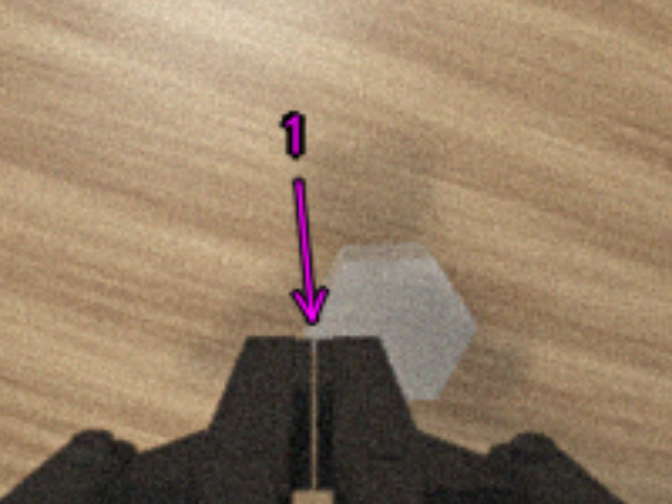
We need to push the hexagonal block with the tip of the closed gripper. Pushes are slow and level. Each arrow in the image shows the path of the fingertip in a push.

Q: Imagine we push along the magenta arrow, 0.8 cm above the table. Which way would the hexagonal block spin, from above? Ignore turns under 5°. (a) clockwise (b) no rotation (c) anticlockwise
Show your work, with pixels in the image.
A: The push goes from (298, 181) to (312, 319).
In the image, it goes mostly down.
The center of mass is at (388, 322).
The push's line passes left of the center of mass.
Pushing down, left of the center of mass, turns it counterclockwise.
Answer: c
